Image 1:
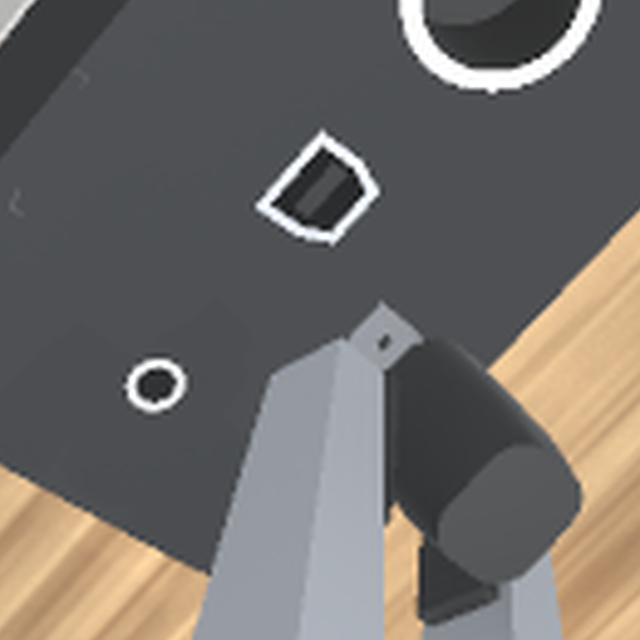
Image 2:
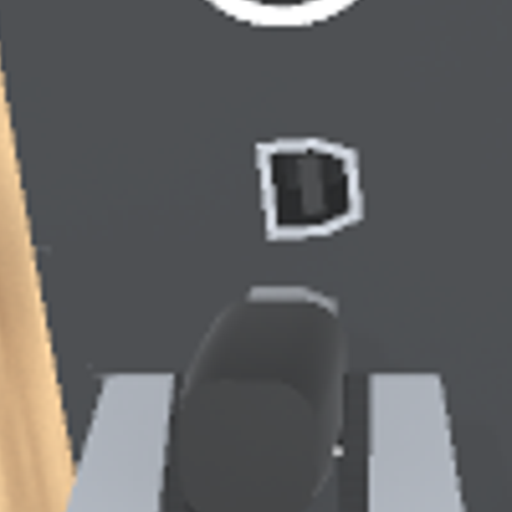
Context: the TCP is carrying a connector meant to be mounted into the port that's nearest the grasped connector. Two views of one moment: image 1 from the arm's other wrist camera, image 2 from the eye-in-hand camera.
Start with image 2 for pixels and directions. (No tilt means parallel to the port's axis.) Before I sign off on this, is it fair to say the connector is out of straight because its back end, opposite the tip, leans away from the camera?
No
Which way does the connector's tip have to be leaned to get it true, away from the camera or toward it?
Toward
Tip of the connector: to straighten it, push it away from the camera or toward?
Toward
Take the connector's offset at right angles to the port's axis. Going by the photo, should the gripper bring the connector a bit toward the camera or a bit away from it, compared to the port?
A bit toward the camera, 2.4 mm.
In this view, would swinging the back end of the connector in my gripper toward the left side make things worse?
Yes
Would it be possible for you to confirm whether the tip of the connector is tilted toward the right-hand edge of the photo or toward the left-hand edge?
It is tilted toward the right-hand edge.
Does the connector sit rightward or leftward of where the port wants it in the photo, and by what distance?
Rightward, 1.0 mm
